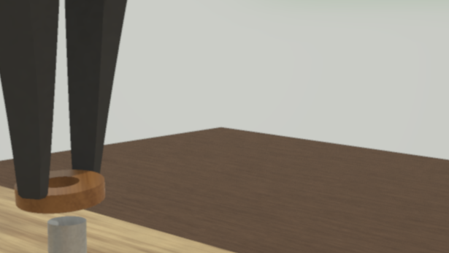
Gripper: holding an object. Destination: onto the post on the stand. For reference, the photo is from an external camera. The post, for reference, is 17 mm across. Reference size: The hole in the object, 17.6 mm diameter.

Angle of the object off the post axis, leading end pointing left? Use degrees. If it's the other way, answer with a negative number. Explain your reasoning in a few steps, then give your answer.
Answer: Leading end at (60, 199)
10 mm back along its center line: (59, 177)
If it were straight, that would be at (60, 177)
The difference has a component of 1.0 px left
At about 2.3 px/mm, that's 1.0 / 2.3 = 0.4 mm
Its tail end leans asin(0.4 / 10) = 2° that way, so its leading end points right
=> -2
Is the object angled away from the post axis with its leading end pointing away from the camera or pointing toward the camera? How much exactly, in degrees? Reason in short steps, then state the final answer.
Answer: If it were straight, the object would be seen about 77° from end-on
It's seen about 73° from end-on
Its tail end leans 77 - 73 = 4° toward the camera, so its leading end points away from the camera
=> Away, 4°
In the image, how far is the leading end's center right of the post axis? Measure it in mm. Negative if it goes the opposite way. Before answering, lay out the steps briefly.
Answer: Leading end at (60, 199), post at (66, 220)
Gap along the axis ≈ 8.9 mm
Pushed straight on, it lands at (61, 219)
Its miss has a component of 5.7 px left
Scale that way ≈ 2.29 px/mm
Offset = 5.7 / 2.29 = 2.5 mm
=> -2.5
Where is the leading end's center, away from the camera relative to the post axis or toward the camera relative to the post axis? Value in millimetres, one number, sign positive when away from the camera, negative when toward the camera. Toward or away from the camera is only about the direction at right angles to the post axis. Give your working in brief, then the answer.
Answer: Leading end at (60, 199), post at (66, 220)
Gap along the axis ≈ 8.9 mm
Pushed straight on, it lands at (61, 219)
Its miss has a component of 1.5 px away from the camera
Scale that way ≈ 0.56 px/mm
Offset = 1.5 / 0.56 = 2.7 mm
=> 2.7
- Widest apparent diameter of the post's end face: 39 px
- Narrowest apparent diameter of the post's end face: 10 px
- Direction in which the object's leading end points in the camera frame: [0.04, 0.99, 0.14]
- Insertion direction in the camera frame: [0.01, 1.00, 0.06]
